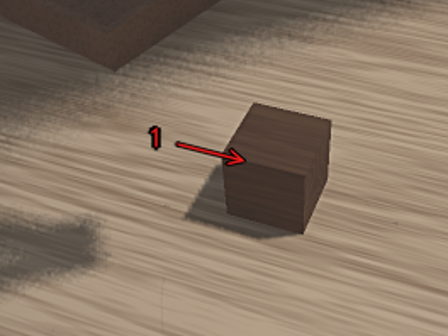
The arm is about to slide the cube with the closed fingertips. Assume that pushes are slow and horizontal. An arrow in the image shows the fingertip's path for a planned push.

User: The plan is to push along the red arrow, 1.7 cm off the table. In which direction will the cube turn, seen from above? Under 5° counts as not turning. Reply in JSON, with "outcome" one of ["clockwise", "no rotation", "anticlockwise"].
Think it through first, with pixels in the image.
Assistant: The push goes from (177, 144) to (242, 160).
In the image, it goes mostly right.
The center of mass is at (278, 168). Projected to the push's height, it's at (278, 157).
The push's line passes below the center of mass.
Pushing right, below the center of mass, turns it counterclockwise.
Answer: {"outcome": "anticlockwise"}
